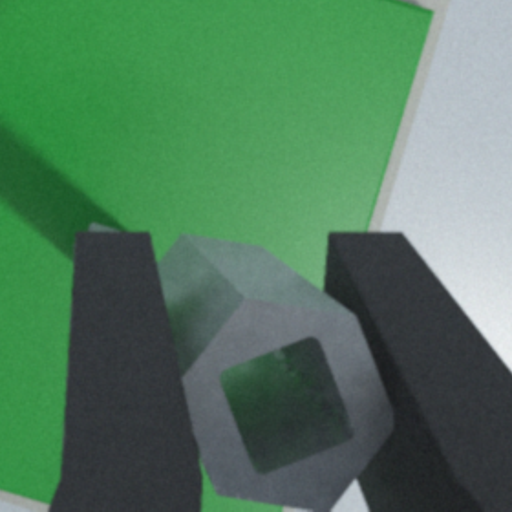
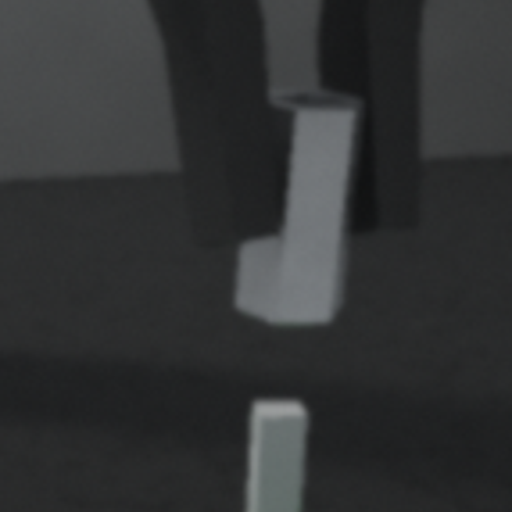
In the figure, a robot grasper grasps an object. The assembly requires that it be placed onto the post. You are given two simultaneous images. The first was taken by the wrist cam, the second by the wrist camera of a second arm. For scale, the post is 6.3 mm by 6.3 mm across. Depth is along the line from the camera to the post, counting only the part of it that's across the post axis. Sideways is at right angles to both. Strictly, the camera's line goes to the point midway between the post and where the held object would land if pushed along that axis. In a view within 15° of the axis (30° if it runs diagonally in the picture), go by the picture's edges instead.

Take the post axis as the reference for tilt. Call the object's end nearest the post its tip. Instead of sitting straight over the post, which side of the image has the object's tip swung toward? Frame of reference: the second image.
Left
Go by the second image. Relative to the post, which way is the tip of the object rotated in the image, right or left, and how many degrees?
Left, 2 degrees
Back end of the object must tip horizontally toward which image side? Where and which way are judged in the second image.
Left
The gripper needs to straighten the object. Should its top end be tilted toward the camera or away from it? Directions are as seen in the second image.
away
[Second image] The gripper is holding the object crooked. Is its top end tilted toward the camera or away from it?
toward
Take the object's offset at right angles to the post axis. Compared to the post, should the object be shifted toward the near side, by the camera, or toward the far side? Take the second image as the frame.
Toward the far side, 10.3 mm.
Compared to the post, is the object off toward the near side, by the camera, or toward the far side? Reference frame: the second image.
Toward the near side, 10.3 mm.
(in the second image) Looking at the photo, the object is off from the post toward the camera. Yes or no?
Yes
